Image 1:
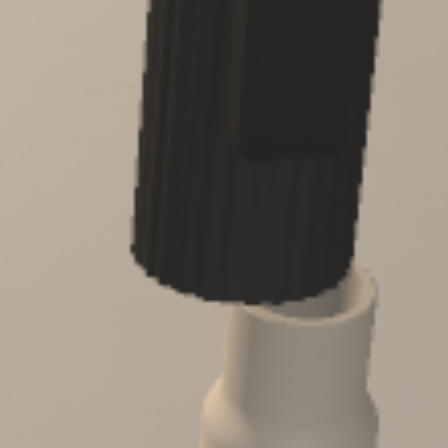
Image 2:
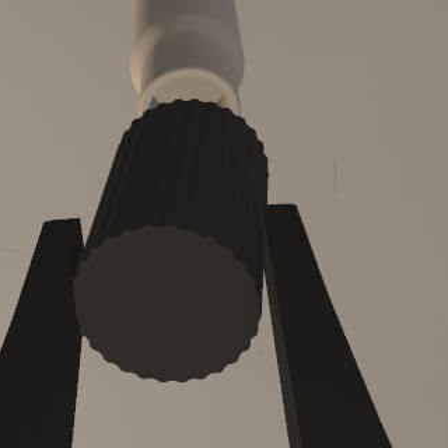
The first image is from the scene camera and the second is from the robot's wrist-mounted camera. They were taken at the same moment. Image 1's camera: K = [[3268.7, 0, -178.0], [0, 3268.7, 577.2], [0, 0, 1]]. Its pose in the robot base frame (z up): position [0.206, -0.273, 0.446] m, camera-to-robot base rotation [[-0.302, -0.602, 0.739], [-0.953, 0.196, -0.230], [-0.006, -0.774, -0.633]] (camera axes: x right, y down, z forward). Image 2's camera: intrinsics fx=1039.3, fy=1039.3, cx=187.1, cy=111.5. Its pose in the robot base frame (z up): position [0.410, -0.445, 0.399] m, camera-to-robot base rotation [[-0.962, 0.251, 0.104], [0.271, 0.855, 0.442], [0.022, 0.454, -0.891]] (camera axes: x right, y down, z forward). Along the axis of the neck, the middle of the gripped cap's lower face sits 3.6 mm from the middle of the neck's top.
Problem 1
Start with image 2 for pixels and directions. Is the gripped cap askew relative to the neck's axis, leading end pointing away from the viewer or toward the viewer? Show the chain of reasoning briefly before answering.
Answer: If it were straight, the gripped cap would be seen about 30° from end-on
It's seen about 29° from end-on
Its rear end leans 30 - 29 = 1° toward the viewer, so its leading end points away from the viewer
Answer: away

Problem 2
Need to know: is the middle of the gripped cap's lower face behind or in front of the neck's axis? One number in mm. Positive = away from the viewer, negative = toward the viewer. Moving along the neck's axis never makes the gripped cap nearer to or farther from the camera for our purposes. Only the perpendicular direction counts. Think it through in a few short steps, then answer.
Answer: Image 2: leading end at [191, 168], neck at [190, 113]
Image 1: leading end at [241, 254], neck at [304, 285]
Let g be the gap along the axis, d the offset away from image 2's camera, and s the offset to the right in image 2
s ≈ -0.1 mm
In image 2 it looks 6.9 mm out along the axis: 0.46 g + 0.89 d = 6.9
In image 1 it looks 2.2 mm out along the axis: 0.83 g - 0.14 d - 0.54 s = 2.2
Solving: g = 3.6 mm, d = 5.9 mm
Answer: 5.9
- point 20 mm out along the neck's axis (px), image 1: [324, 89]
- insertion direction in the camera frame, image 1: [0.01, 0.77, 0.63]
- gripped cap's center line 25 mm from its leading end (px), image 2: [170, 282]
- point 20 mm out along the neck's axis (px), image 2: [194, 196]
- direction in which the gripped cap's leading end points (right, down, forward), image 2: [0.09, -0.43, 0.90]
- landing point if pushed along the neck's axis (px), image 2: [191, 154]
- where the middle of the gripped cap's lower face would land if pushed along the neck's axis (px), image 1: [238, 287]

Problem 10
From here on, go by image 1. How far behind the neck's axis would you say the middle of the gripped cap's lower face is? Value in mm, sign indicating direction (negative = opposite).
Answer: -1.3
